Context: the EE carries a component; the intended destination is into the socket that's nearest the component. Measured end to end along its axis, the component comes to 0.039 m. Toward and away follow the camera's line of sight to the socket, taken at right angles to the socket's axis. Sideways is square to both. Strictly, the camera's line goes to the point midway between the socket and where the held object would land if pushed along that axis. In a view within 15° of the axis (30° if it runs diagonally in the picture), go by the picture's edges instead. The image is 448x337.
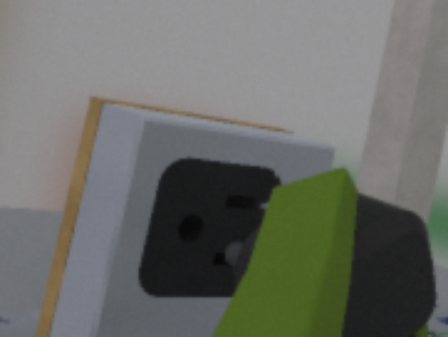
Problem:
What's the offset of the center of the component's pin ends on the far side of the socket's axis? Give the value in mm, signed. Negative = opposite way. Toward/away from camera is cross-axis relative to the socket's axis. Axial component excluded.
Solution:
+3.8
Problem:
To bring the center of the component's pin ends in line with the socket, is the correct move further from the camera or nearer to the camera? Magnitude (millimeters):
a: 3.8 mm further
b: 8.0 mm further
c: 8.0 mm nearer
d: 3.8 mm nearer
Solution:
d
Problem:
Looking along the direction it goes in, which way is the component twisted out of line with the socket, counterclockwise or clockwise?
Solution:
It's twisted 28° counterclockwise out of line.
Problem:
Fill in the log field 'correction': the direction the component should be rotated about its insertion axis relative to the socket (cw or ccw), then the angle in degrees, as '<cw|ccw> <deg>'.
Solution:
cw 28
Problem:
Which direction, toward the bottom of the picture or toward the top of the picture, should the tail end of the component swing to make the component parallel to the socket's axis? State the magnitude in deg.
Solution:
0 degrees
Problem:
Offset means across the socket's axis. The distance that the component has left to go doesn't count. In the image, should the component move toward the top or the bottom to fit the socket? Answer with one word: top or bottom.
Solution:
bottom
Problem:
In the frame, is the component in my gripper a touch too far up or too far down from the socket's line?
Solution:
up
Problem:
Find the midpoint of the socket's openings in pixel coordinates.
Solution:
(214, 229)
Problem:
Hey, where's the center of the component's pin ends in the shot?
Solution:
(257, 240)
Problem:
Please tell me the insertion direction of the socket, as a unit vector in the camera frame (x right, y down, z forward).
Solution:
[-0.63, -0.08, 0.77]
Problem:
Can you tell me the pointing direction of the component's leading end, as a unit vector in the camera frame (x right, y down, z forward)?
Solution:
[-0.63, -0.08, 0.77]
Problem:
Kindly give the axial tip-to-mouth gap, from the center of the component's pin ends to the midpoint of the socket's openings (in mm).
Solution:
10.0 mm
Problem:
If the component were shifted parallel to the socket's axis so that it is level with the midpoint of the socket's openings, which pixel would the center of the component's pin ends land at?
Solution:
(231, 227)
